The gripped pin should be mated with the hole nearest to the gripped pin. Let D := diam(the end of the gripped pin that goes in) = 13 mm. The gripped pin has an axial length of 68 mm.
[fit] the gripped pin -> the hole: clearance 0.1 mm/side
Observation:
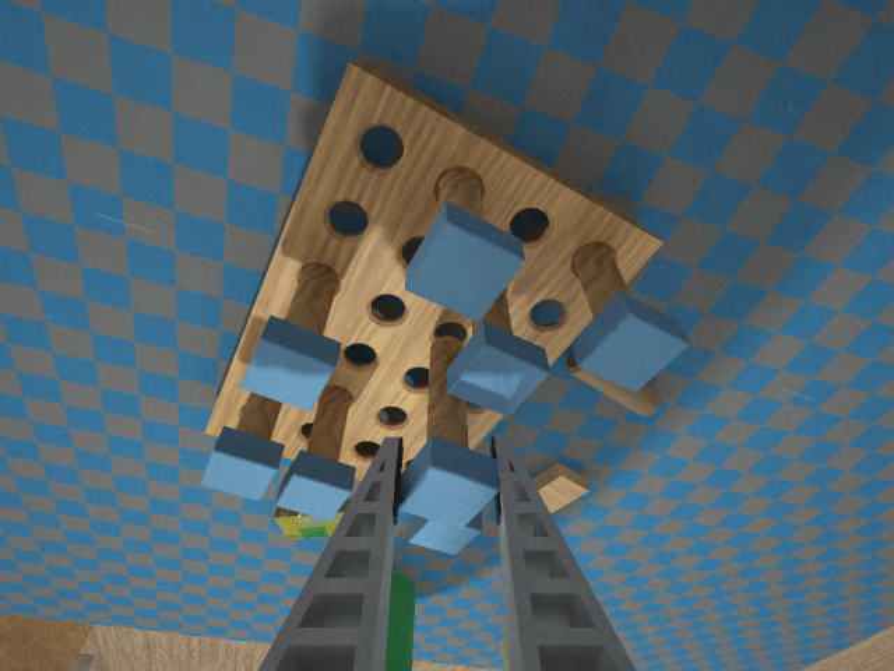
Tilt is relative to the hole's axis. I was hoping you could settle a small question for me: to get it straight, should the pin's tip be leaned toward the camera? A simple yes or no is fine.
Yes
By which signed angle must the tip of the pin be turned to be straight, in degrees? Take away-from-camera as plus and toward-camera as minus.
-2°
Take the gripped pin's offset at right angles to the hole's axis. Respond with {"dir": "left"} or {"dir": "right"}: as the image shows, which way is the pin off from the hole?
{"dir": "left"}
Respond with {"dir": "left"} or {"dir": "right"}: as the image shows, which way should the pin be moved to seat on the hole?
{"dir": "right"}
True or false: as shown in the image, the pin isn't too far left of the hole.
False
